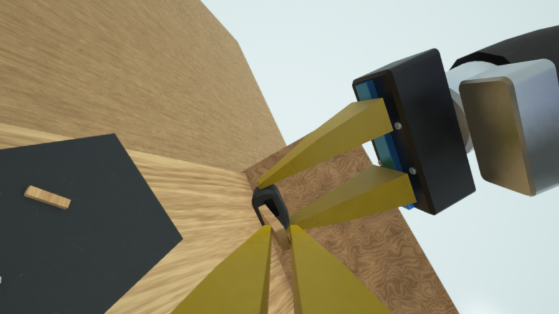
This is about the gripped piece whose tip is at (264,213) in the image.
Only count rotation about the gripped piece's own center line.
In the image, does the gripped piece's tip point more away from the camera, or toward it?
away
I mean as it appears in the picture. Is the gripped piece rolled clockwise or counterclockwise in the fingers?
counterclockwise
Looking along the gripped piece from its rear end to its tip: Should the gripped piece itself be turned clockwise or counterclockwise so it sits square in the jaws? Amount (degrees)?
clockwise, 22°
